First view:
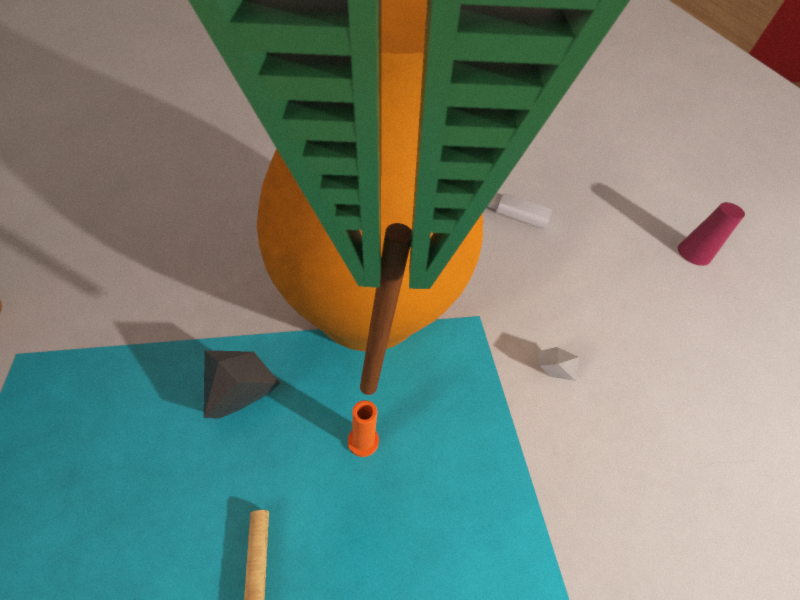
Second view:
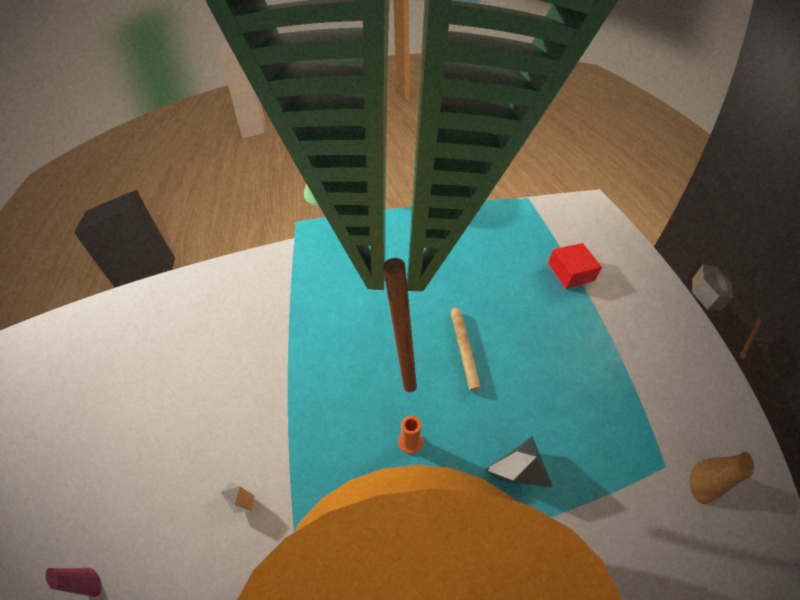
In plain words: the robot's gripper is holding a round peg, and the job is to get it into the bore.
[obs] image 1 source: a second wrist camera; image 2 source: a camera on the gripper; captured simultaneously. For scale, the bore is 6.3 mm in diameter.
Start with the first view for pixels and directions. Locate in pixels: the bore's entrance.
(364, 411)
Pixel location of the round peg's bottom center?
(368, 387)
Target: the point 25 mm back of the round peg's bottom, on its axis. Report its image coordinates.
(376, 347)
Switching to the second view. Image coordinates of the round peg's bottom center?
(410, 386)
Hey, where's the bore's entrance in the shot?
(411, 424)
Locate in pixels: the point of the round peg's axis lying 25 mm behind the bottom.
(406, 356)
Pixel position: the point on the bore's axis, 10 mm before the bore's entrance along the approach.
(411, 418)
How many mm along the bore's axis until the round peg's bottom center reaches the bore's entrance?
33.4 mm
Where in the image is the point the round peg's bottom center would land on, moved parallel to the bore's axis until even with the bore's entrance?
(409, 413)
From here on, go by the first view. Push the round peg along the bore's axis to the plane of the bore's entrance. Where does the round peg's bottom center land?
(366, 426)
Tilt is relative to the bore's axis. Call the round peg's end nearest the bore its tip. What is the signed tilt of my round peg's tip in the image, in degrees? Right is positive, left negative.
-3°
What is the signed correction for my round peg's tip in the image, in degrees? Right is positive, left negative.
3°
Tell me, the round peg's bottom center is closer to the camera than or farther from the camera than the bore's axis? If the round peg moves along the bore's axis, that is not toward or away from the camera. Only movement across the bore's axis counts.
Closer
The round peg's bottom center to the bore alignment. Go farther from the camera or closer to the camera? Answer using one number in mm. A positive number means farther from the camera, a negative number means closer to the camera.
5.9
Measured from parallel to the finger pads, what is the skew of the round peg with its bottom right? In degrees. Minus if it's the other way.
-6
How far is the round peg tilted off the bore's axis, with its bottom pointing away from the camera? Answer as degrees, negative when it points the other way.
0
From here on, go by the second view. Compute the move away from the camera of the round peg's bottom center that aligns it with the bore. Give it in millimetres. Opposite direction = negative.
-5.9
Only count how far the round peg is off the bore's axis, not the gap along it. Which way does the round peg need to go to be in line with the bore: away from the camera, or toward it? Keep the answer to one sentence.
It needs to go toward the camera.
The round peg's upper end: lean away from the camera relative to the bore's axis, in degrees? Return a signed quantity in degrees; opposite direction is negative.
0
